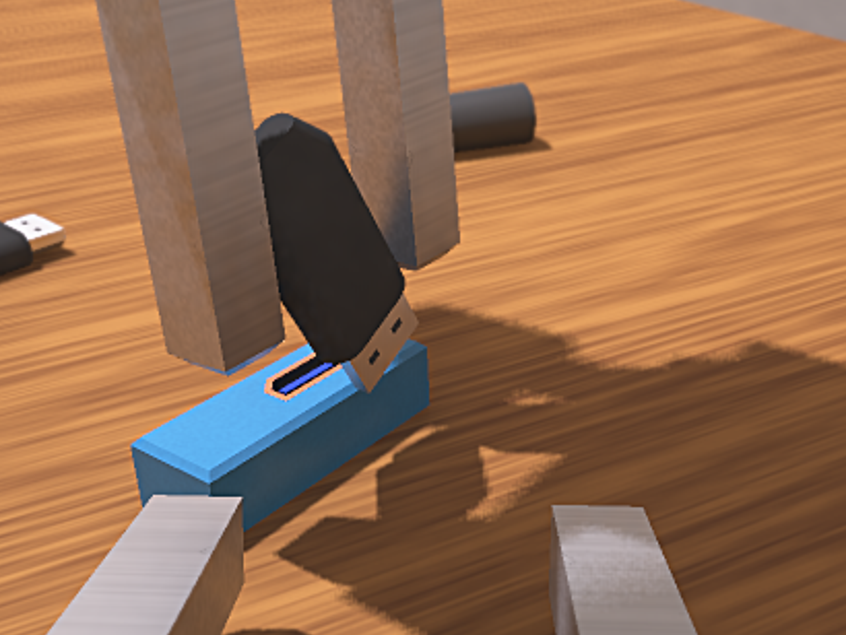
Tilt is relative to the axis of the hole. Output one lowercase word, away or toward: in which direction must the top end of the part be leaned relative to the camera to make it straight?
away
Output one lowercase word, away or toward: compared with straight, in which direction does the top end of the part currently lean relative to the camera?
toward
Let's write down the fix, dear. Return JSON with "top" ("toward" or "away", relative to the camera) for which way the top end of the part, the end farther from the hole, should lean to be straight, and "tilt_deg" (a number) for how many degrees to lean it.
{"top": "away", "tilt_deg": 20}
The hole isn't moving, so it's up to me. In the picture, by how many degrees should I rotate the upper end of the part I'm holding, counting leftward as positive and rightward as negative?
-19°
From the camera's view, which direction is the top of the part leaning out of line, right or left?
Left
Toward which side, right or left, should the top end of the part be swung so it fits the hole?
right
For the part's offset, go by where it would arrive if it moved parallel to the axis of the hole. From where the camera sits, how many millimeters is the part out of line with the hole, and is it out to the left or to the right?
12 mm, to the right
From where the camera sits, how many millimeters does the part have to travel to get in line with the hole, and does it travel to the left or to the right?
12 mm, to the left
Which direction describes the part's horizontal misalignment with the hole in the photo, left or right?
Right
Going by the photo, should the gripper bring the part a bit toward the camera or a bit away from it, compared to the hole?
A bit away from the camera, 4 mm.
